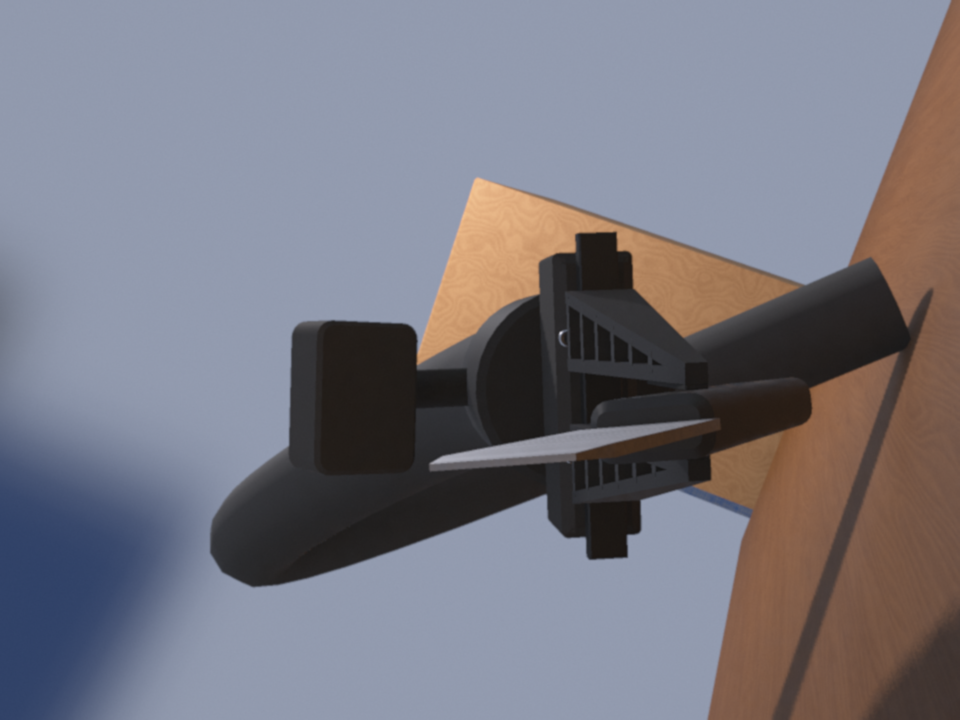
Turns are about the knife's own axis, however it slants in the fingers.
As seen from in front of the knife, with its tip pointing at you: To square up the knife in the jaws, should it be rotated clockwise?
yes
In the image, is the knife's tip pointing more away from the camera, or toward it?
toward
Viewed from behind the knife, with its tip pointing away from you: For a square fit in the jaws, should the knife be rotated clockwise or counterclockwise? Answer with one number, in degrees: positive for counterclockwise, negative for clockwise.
5.0
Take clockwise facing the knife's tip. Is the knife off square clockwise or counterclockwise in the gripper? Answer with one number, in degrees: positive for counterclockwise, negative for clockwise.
5.0
